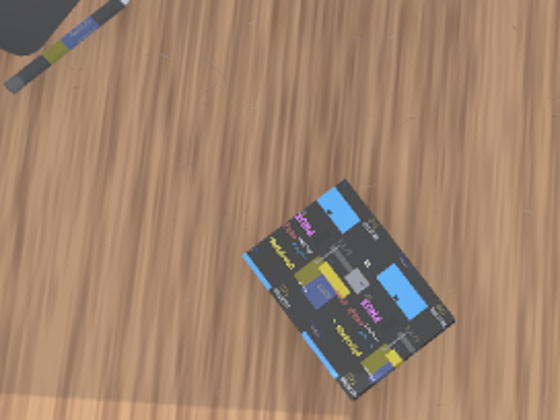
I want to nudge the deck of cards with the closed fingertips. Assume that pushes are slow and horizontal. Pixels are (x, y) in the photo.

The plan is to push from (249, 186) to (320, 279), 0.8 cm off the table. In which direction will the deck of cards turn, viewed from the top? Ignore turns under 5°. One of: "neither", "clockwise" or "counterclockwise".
counterclockwise
